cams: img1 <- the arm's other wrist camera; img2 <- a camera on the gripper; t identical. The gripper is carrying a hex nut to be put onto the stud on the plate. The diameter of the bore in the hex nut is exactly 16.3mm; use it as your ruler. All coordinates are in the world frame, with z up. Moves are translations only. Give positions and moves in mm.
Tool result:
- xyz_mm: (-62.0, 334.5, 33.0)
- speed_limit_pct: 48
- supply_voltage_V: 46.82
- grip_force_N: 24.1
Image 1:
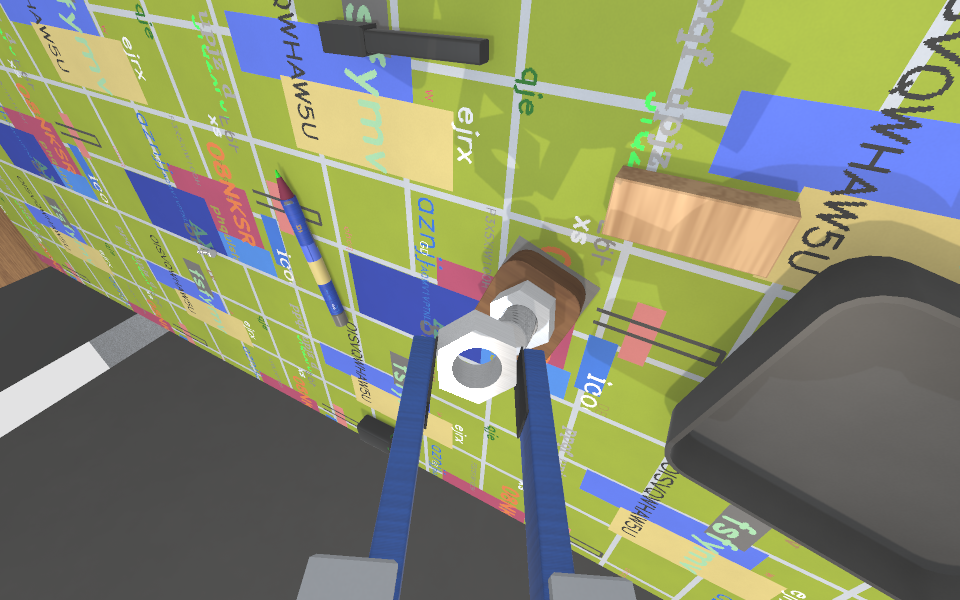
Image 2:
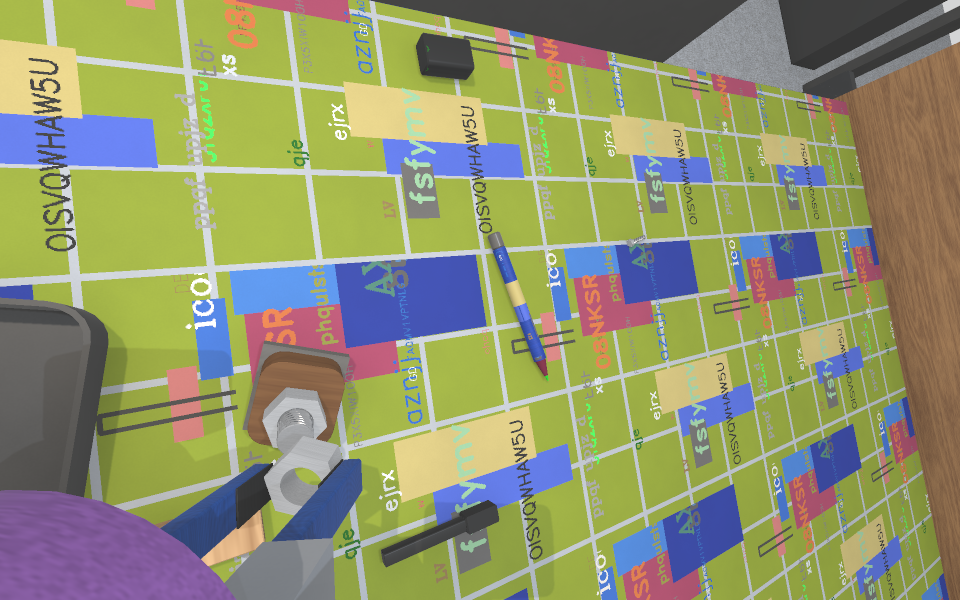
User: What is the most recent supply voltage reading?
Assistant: 46.82 V

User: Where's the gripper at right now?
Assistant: (-62.0, 334.5, 33.0)

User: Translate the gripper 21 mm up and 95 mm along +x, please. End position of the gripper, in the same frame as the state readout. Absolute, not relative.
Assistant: (33.0, 334.5, 54.0)
